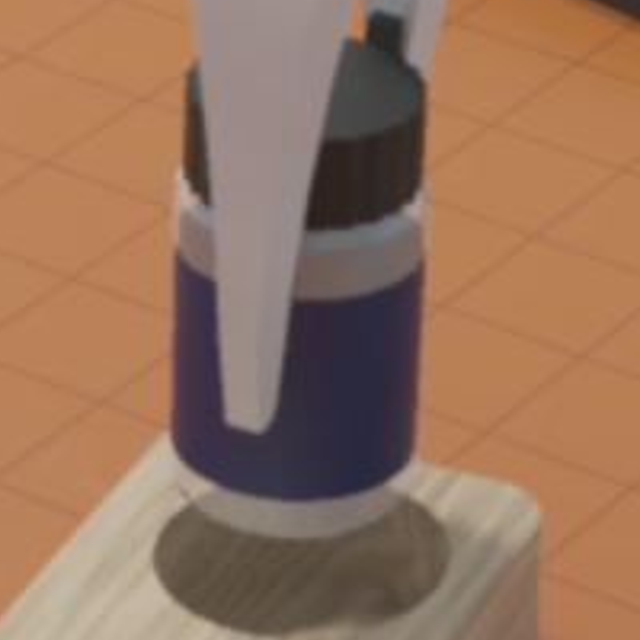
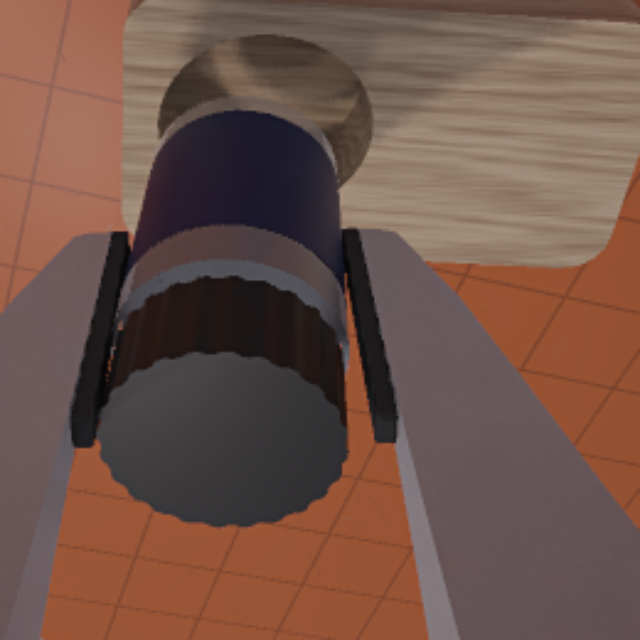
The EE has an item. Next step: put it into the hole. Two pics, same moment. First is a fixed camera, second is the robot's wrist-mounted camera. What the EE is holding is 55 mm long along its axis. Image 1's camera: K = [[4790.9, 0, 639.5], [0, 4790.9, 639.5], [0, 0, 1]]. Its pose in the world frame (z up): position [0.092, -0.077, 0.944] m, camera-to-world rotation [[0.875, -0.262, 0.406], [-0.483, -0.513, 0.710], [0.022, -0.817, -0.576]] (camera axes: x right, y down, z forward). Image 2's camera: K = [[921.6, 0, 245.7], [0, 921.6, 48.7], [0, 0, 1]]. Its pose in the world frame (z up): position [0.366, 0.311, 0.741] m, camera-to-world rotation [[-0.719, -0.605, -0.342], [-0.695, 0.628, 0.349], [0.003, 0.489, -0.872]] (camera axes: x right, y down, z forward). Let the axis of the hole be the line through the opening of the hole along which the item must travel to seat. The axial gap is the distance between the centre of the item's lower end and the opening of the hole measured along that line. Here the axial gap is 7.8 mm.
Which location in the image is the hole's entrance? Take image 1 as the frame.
[302, 553]

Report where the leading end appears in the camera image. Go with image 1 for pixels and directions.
[291, 482]

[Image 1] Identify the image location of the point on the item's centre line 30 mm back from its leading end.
[299, 270]

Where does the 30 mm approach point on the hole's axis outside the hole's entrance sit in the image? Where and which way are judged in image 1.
[297, 348]

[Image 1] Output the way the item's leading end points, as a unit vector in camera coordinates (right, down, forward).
[-0.07, 0.84, 0.54]

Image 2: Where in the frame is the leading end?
[245, 168]

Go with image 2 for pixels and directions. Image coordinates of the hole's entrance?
[265, 129]

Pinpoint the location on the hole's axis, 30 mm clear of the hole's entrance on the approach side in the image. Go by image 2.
[270, 246]

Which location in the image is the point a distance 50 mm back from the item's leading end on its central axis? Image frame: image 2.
[224, 409]

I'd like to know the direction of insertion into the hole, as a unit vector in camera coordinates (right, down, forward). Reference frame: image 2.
[0.00, -0.49, 0.87]

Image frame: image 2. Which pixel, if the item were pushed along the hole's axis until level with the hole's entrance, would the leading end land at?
[245, 141]

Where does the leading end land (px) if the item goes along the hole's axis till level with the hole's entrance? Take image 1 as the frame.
[292, 534]

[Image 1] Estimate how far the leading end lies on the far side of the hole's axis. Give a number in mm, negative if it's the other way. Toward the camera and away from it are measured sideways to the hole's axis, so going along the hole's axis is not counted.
+4.2

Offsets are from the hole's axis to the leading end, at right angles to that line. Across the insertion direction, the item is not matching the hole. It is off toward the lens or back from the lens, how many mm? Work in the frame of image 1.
Back from the lens, 4.2 mm.

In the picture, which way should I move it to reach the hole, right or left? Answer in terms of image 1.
right

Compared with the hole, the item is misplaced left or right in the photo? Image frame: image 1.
Left

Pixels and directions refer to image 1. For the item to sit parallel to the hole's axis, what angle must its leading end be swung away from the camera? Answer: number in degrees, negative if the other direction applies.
+2

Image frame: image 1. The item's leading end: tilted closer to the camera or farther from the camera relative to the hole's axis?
closer

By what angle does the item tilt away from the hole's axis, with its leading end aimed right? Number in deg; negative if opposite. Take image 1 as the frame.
-3

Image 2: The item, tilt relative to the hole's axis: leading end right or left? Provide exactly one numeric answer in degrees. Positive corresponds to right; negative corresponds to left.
+3
